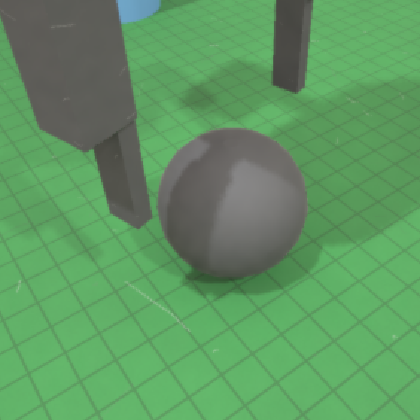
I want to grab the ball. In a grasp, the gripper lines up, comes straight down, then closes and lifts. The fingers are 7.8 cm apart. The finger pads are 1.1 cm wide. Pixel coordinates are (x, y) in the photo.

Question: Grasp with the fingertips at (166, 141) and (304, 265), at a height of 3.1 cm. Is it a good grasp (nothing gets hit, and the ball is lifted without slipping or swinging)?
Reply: Yes
